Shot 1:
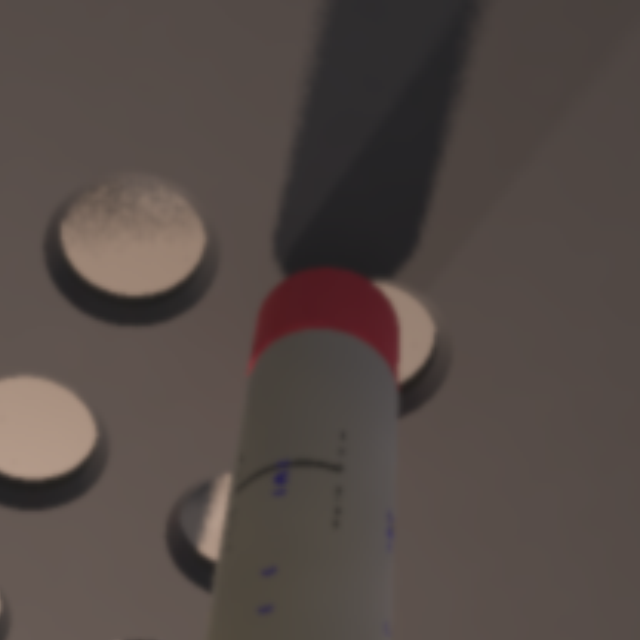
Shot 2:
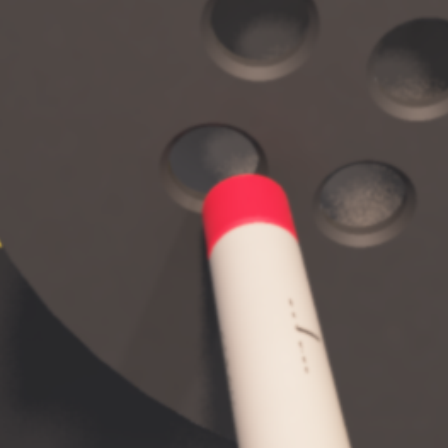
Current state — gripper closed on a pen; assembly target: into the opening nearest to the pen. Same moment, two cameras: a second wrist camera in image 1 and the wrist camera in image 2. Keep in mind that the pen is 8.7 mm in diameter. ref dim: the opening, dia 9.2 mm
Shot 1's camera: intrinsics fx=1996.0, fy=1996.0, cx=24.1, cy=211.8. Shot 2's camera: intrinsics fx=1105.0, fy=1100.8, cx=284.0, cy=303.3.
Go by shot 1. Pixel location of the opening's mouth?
[364, 352]
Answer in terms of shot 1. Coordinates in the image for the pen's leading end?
[328, 323]
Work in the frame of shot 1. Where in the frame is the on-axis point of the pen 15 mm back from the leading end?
[315, 452]
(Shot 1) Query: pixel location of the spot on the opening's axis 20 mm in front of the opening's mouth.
[385, 548]
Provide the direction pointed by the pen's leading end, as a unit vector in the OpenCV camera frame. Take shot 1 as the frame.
[0.18, -0.42, 0.89]
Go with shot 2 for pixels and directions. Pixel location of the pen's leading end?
[243, 204]
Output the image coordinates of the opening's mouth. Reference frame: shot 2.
[213, 170]
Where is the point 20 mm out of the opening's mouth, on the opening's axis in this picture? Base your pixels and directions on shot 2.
[215, 296]
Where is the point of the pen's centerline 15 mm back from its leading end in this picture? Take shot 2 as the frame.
[264, 302]
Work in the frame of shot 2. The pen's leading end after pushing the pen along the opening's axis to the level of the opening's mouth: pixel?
[243, 193]
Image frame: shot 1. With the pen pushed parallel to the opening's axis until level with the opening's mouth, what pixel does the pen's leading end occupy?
[327, 307]
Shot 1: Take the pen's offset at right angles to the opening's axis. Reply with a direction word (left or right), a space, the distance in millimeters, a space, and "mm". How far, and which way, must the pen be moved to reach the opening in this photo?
right 2 mm
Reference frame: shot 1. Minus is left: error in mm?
-2 mm
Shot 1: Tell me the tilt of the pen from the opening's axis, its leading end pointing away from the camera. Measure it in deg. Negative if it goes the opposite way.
+3
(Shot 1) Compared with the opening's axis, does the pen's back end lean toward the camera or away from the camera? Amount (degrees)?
3 degrees toward
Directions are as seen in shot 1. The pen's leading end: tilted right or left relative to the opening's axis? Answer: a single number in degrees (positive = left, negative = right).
-5
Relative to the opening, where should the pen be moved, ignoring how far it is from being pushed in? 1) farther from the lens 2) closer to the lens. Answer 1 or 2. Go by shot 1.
1
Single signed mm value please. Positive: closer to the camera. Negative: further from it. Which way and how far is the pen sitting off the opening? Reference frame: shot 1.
4
